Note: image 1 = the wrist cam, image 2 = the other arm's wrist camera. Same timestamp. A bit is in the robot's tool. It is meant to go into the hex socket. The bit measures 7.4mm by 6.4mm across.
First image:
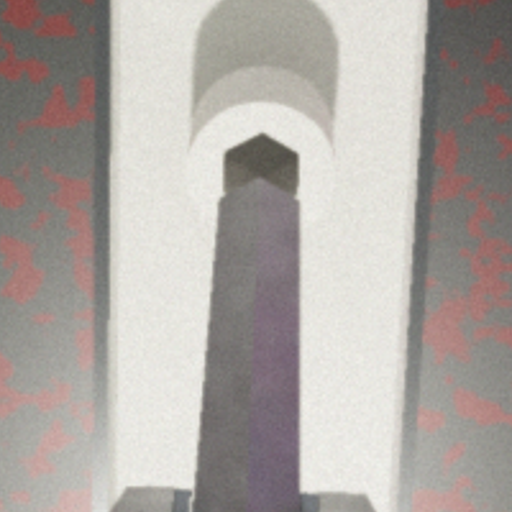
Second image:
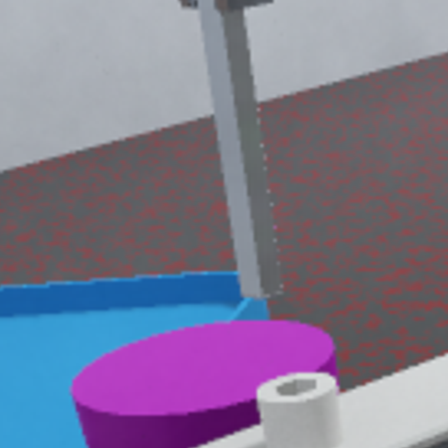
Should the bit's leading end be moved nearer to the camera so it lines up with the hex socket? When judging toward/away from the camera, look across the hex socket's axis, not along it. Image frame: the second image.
no
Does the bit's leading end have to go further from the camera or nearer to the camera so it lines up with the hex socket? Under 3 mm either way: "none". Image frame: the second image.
none
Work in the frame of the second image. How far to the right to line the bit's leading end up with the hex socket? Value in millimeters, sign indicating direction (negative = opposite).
2.5
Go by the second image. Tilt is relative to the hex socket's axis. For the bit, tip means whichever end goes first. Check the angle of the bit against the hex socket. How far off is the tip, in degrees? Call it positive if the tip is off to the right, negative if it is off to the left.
-2°
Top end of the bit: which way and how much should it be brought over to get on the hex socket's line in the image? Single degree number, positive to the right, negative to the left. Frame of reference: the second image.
-2°
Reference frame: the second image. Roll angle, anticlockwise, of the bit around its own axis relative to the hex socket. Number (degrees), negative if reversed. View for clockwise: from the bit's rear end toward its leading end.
0
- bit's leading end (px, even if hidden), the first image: (258, 217)
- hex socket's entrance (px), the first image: (261, 173)
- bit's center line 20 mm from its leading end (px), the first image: (253, 339)
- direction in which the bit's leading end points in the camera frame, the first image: [0.00, -0.37, 0.93]
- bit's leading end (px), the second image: (262, 293)
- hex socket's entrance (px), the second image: (296, 387)
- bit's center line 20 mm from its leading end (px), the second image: (244, 166)
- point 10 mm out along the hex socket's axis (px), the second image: (285, 329)
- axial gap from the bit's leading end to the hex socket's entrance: 17.0 mm
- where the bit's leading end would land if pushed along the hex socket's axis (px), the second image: (281, 393)
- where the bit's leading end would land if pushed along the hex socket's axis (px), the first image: (261, 141)
